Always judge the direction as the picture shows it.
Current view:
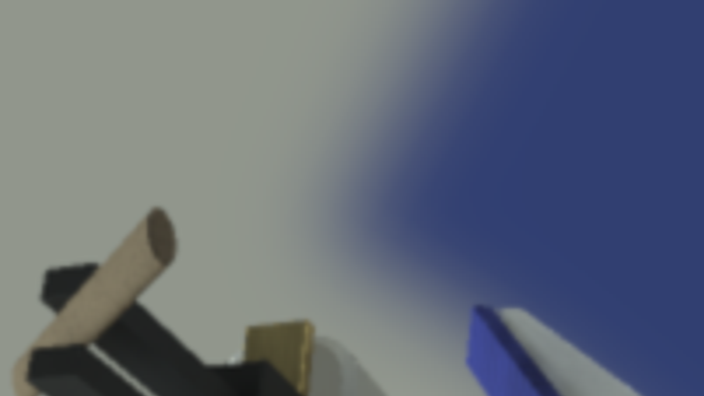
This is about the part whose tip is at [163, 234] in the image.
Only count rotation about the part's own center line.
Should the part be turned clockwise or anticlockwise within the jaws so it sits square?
Clockwise
